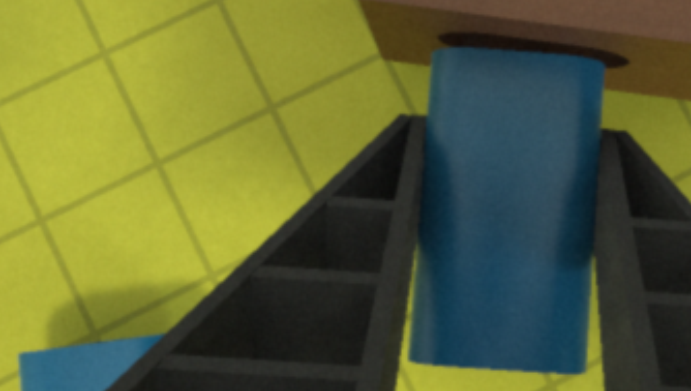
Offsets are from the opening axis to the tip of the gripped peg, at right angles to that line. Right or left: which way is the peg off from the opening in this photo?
It's off to the left.
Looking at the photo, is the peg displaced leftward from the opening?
Yes
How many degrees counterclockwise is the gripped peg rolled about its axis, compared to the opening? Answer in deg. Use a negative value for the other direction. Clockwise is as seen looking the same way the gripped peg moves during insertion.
0
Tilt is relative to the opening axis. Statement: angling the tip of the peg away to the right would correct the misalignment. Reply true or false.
true
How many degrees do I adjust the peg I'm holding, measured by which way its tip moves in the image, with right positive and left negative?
3°
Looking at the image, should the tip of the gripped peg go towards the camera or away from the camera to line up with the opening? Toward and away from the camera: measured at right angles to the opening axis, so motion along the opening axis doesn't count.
Towards
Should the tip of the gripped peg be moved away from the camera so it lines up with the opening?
No
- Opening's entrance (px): x=533, y=50
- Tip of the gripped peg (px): x=518, y=60
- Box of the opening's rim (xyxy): [438, 31, 629, 68]
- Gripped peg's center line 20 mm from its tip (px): x=505, y=242
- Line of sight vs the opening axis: 79°
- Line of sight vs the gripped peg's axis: 79°
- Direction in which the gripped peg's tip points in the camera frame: [0.07, -0.99, 0.13]
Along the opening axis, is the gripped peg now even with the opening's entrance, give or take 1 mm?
Yes
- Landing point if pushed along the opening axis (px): x=519, y=54
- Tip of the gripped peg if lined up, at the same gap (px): x=532, y=57
